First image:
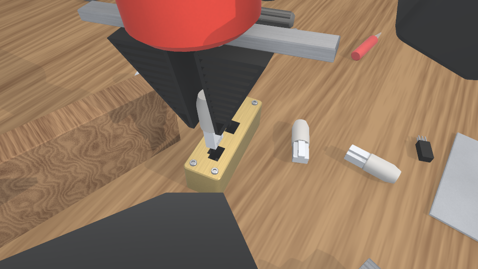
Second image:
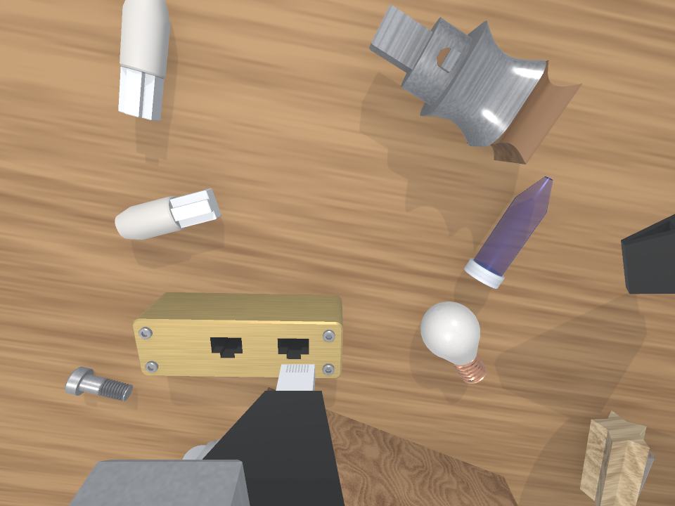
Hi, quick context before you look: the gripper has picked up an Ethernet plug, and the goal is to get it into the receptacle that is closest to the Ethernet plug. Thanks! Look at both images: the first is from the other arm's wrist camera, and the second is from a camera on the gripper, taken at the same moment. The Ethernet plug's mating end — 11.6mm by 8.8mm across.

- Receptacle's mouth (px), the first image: (216, 153)
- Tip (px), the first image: (214, 142)
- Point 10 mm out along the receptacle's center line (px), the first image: (216, 143)
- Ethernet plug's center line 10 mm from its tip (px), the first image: (213, 131)
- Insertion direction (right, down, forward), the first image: [-0.04, 0.66, 0.75]
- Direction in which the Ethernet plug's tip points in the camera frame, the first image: [0.05, 0.69, 0.72]
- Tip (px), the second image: (298, 371)
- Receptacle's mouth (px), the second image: (293, 346)
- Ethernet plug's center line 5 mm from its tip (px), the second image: (297, 381)
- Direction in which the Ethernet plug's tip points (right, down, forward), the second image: [0.00, -0.41, 0.91]
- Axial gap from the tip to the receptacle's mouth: 16.2 mm
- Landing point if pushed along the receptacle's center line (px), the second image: (302, 344)
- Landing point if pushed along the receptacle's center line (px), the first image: (215, 157)

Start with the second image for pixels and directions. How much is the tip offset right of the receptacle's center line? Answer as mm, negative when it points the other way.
3.6

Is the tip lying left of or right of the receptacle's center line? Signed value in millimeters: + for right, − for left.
3.6

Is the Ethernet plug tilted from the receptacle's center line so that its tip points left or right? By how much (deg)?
1° left

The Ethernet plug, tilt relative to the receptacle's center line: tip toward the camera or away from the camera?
Toward

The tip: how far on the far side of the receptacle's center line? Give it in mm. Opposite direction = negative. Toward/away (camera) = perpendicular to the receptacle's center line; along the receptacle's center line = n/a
-1.6

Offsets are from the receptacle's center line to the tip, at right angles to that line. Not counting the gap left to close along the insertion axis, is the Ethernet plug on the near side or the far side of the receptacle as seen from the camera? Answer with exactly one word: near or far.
near
